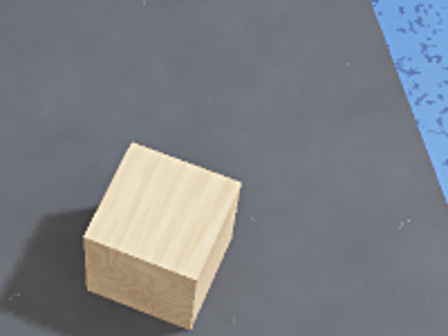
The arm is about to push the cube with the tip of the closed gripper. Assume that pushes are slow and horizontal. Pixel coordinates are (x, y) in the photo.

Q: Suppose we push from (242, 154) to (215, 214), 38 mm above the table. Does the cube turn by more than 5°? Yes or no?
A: Yes
